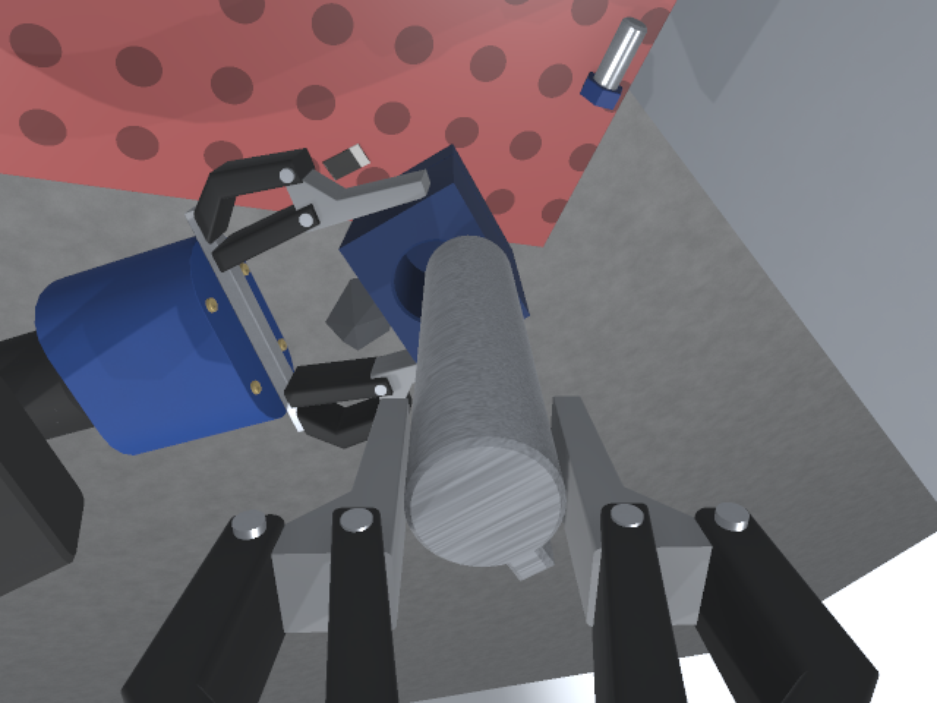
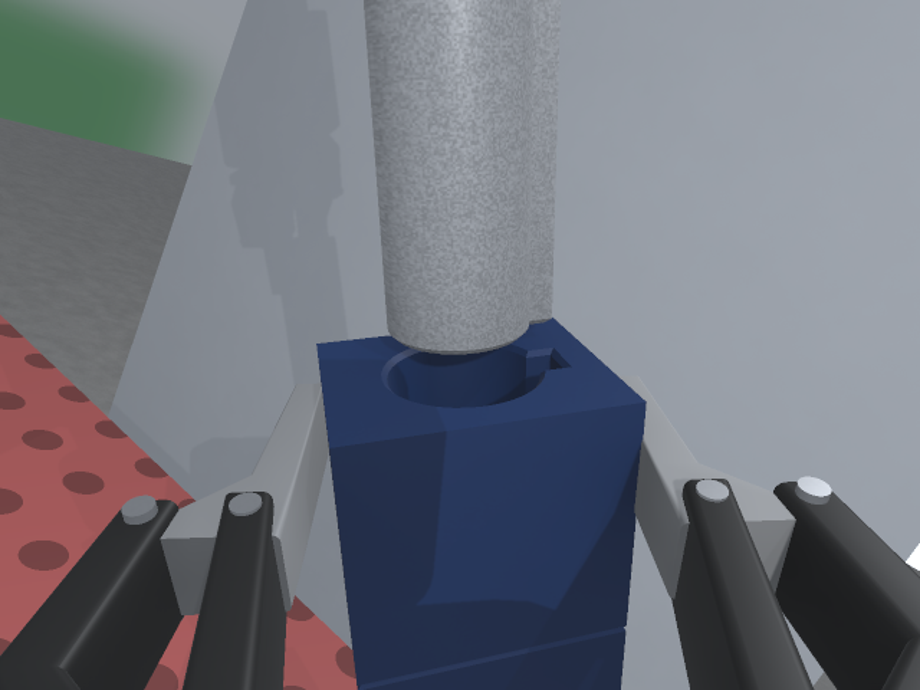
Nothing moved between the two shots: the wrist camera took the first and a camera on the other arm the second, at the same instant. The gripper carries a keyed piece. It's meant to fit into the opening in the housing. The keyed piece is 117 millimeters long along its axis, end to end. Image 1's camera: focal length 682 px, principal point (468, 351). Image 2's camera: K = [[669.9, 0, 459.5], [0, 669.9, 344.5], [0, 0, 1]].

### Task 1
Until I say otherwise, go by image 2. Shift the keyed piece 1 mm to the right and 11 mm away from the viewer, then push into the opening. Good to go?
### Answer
No. That move goes the wrong way. Turn the keyed piece 2 degrees clockwise, as seen from its rear end. Move the keyed piece 1 mm to the right and 11 mm toward the viewer. Then push it straight in.
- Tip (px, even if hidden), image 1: (468, 276)
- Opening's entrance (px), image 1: (436, 283)
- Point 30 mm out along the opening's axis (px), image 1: (435, 319)
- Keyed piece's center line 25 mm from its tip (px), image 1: (470, 305)
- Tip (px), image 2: (458, 328)
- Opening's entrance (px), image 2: (463, 369)
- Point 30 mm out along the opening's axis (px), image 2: (458, 209)
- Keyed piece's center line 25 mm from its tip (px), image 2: (454, 204)
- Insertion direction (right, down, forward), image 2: [0.03, 0.92, 0.38]
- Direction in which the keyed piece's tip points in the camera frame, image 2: [0.03, 0.92, 0.38]
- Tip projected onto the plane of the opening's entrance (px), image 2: (458, 346)
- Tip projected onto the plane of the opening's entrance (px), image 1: (468, 272)
